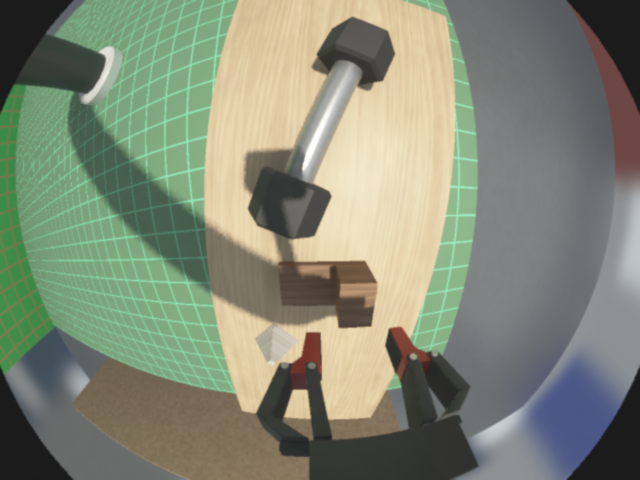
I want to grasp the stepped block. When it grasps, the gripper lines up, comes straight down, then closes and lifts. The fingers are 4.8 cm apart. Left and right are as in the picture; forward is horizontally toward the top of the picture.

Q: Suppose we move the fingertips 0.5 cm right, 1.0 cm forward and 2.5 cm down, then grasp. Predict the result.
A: The fingers miss it, and close on air.

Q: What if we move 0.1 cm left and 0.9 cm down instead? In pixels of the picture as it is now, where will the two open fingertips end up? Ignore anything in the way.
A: [318, 332] and [381, 329]

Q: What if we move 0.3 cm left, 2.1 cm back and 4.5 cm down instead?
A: [316, 324] and [367, 322]

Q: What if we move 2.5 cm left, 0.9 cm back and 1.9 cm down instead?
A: [288, 333] and [348, 332]

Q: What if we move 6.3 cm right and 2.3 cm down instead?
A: [396, 317] and [443, 311]

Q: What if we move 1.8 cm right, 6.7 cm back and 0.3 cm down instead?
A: [340, 388] and [390, 382]

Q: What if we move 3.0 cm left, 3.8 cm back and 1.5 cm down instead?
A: [286, 359] and [341, 359]

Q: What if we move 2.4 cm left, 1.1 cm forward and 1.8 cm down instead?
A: [288, 314] and [352, 313]
